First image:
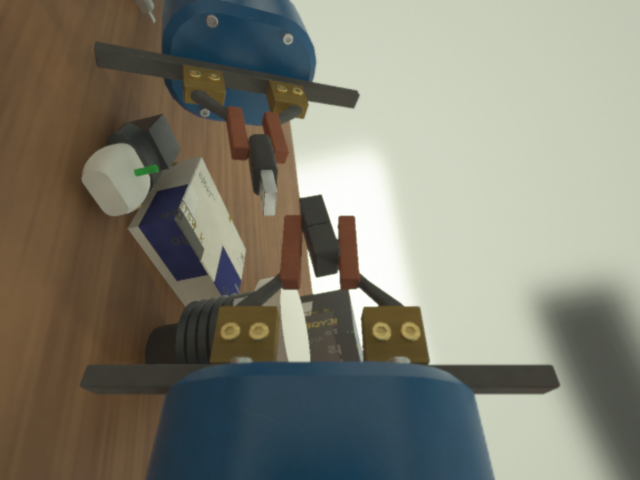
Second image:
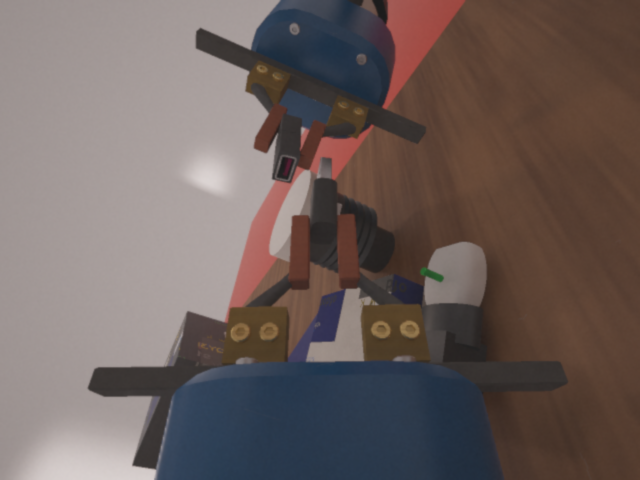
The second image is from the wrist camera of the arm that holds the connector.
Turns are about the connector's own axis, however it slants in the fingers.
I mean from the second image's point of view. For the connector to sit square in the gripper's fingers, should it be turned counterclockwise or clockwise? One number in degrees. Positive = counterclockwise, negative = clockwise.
+8
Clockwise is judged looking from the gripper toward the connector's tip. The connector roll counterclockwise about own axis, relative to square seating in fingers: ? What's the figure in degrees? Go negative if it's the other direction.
-8
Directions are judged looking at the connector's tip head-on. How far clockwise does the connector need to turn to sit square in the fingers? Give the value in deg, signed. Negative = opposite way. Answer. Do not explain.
+8
